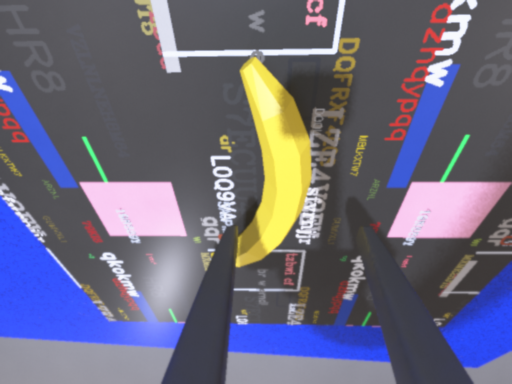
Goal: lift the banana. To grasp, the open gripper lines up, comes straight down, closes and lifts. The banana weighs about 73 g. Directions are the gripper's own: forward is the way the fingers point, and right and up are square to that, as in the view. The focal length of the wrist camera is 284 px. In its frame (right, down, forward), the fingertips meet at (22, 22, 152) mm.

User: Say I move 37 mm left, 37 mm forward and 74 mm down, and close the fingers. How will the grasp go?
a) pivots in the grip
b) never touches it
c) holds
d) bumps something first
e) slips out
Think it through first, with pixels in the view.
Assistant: Open fingertips: (202, 254) and (280, 255)
Their height above the table: 16 mm
Way in: clear.
The fingers overlap it by 8 mm from their tips.
They meet a corner or a slope.
That's too steep for friction to hold.
Answer: e

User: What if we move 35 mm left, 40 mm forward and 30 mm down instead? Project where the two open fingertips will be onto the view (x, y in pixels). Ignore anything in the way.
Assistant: (195, 215) and (285, 215)

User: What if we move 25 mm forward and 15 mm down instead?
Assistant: (242, 216) and (343, 216)
